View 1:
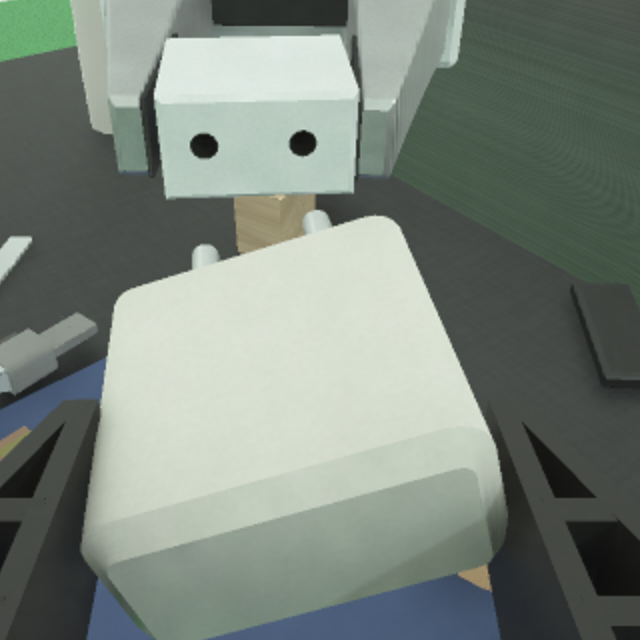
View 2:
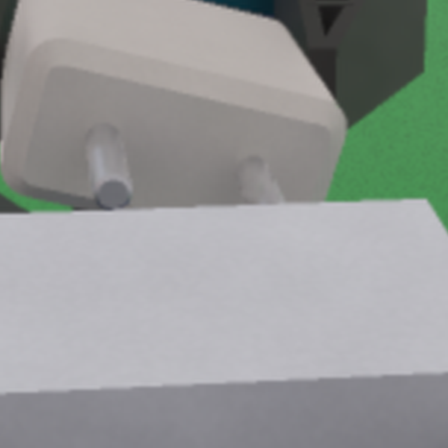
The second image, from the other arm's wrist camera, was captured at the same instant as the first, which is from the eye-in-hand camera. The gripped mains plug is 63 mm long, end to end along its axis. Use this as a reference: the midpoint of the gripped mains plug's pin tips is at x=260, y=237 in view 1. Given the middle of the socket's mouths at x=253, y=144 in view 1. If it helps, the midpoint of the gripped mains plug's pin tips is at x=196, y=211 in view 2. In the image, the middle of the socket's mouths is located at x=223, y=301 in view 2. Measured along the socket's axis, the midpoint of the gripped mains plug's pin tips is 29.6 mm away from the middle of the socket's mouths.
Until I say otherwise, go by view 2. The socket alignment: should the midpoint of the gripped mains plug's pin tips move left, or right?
right
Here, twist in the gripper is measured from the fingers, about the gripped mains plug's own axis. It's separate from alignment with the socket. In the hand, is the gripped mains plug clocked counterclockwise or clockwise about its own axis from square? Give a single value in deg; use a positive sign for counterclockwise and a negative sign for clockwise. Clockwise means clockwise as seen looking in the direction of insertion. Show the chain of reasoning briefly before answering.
Across its leading end, its midline runs from x=94, y=190 to x=294, y=232
Square in the fingers, that would run from x=91, y=217 to x=298, y=206
So it's rolled about 16° counterclockwise
Answer: 16
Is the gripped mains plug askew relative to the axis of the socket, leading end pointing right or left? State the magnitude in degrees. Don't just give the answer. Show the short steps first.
Leading end at x=196, y=211
50 mm back along its center line: x=154, y=80
If it were straight, that would be at x=169, y=85
The difference has a component of 13.9 px left
At about 7.0 px/mm, that's 13.9 / 7.0 = 2.0 mm
Its rear end leans asin(2.0 / 50) = 2° that way, so its leading end points right
Answer: right, 2°
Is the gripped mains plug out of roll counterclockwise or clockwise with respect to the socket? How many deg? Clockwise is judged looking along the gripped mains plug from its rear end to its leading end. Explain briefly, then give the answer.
Across its leading end, its midline runs from x=94, y=190 to x=294, y=232
Matched to the socket, that would run from x=91, y=217 to x=298, y=206
So it's rolled about 16° counterclockwise
Answer: counterclockwise, 16°
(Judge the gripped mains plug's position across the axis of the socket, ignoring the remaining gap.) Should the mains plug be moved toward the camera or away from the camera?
toward the camera
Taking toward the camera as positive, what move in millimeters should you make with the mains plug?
2.6 mm
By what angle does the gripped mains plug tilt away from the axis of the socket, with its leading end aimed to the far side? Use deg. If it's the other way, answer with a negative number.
2
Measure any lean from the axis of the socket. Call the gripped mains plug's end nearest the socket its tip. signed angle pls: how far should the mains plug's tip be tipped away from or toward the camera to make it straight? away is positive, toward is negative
-2°
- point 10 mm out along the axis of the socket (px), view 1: x=254, y=168
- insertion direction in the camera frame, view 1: [-0.06, -0.61, 0.79]
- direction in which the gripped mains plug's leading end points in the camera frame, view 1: [-0.11, -0.60, 0.80]
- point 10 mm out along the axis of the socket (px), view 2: x=214, y=258
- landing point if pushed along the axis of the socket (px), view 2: x=220, y=328
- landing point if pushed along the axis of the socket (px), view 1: x=255, y=157
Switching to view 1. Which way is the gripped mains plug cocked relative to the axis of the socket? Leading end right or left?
left
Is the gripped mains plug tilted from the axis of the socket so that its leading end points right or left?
left
